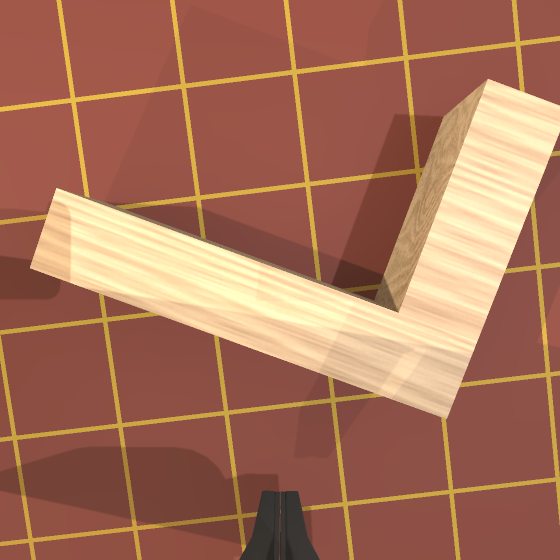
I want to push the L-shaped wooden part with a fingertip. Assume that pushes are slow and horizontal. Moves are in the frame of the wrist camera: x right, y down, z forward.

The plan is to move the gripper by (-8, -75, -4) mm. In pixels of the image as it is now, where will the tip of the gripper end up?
(254, 278)

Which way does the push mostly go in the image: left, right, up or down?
up

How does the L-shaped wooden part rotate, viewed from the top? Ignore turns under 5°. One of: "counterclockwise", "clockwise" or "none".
clockwise
